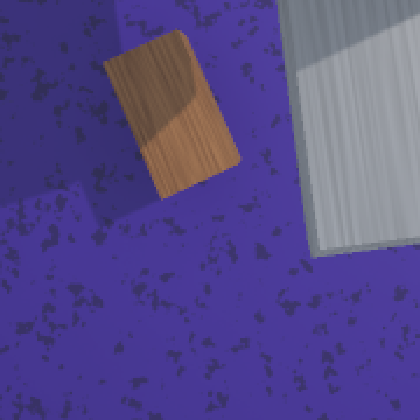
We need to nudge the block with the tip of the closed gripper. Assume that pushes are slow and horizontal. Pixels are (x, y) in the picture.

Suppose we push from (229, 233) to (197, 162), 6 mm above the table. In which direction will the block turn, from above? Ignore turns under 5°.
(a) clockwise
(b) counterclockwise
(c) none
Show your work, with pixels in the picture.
In the picture, it goes mostly up.
The center of mass is at (174, 112).
The push's line passes through the center of mass.
Pushing up, through the center of mass, slides it with almost no turn.
Answer: c
